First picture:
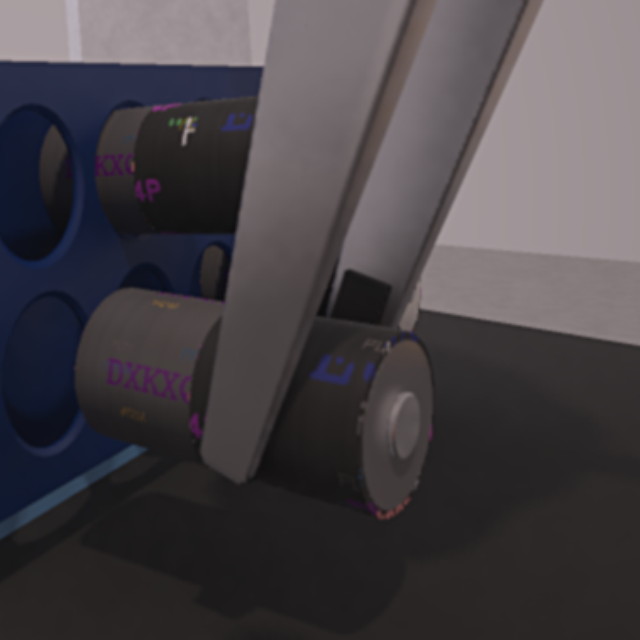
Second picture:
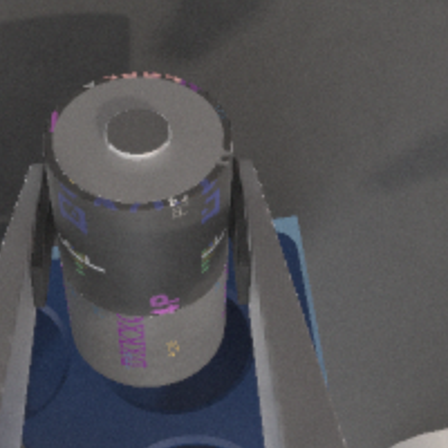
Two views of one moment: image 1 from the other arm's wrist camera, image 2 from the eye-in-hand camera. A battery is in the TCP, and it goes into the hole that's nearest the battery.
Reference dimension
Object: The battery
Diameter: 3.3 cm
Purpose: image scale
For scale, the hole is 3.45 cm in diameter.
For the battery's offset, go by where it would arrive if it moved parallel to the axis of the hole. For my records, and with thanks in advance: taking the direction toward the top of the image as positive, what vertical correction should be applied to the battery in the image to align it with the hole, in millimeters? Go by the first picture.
-3.9 mm
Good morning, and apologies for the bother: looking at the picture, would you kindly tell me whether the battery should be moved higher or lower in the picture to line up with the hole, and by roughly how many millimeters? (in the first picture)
Lower, by 3.9 mm
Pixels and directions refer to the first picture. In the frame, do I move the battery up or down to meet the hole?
down
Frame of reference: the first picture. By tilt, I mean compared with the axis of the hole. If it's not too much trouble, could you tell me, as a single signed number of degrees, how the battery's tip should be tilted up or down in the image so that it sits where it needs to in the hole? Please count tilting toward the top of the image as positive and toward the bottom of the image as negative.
-6°
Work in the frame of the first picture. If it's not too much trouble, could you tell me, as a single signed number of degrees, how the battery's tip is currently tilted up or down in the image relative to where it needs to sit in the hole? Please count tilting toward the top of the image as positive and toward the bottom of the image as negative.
+6°
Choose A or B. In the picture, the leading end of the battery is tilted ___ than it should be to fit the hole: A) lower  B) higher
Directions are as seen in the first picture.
B
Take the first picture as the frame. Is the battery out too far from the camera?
Yes
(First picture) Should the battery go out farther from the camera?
No
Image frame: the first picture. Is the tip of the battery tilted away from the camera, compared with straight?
Yes
